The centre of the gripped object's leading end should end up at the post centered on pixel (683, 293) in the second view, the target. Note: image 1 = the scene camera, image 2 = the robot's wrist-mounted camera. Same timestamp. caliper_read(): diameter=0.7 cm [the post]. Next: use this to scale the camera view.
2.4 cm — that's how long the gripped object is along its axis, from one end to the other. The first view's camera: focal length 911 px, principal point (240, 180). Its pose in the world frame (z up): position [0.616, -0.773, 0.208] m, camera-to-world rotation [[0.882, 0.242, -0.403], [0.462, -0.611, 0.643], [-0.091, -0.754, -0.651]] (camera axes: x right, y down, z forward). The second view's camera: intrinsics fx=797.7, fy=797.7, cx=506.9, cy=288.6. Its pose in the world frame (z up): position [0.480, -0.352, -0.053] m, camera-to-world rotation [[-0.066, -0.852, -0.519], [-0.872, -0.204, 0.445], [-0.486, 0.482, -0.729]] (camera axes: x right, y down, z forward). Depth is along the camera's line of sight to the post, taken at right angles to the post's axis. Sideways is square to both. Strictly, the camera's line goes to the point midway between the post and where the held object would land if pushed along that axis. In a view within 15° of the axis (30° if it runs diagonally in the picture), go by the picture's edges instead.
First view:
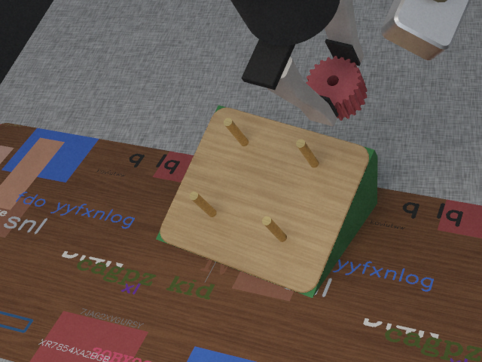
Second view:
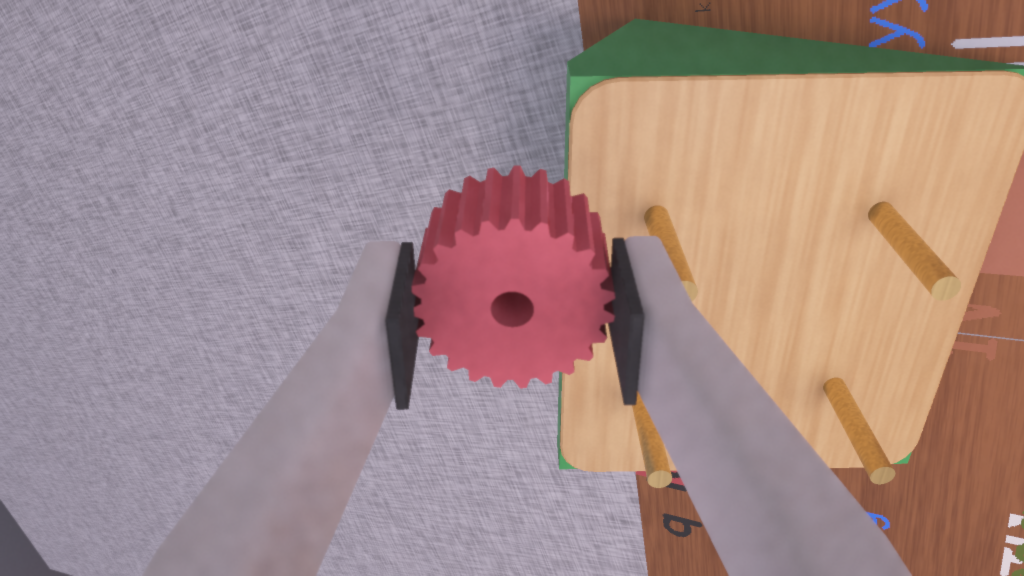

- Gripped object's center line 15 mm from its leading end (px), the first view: (335, 86)

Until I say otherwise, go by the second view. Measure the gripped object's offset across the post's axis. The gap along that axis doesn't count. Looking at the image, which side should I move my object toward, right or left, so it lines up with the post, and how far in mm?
Right, 35.9 mm
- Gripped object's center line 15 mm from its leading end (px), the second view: (513, 286)
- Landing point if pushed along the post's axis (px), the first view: (342, 101)
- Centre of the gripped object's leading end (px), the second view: (514, 249)
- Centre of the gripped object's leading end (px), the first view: (340, 96)

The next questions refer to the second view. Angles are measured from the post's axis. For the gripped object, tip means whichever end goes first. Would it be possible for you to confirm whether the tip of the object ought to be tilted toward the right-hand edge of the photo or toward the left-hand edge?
It ought to be tilted toward the left-hand edge.

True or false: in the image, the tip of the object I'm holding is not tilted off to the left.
True
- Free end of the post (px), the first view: (300, 143)

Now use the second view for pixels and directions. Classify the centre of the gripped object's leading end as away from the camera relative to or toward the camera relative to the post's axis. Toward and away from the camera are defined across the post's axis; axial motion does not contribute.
Toward

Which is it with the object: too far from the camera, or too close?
Too close to the camera, 26.0 mm.
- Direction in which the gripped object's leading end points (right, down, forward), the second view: [0.03, -0.55, 0.84]
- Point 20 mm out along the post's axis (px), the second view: (700, 342)
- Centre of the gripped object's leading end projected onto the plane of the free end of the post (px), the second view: (514, 232)

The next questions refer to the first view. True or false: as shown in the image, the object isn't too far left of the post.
True

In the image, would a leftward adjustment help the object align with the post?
Yes

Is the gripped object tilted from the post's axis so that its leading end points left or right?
Left

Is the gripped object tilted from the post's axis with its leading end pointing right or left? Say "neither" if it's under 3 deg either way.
neither
